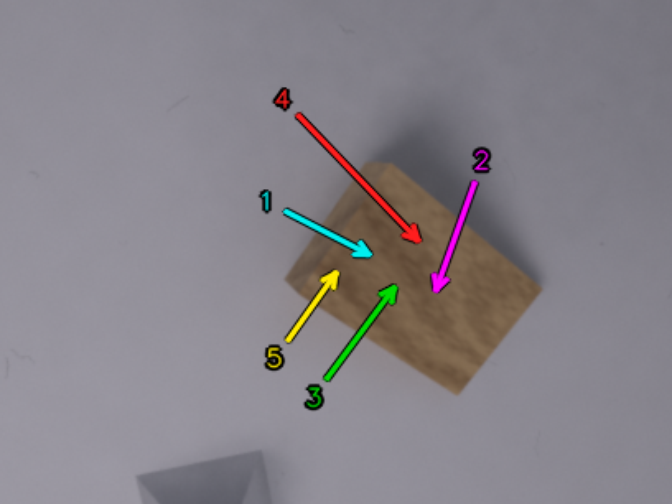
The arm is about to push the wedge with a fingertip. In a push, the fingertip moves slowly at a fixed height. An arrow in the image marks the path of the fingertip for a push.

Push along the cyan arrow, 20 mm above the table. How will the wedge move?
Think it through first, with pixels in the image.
The push goes from (285, 211) to (369, 254).
In the image, it goes mostly right.
The center of mass is at (396, 270). Projected to the push's height, it's at (403, 274).
The push's line passes through the center of mass.
Pushing right, through the center of mass, slides it with almost no turn.
Answer: It slides along with almost no turn.
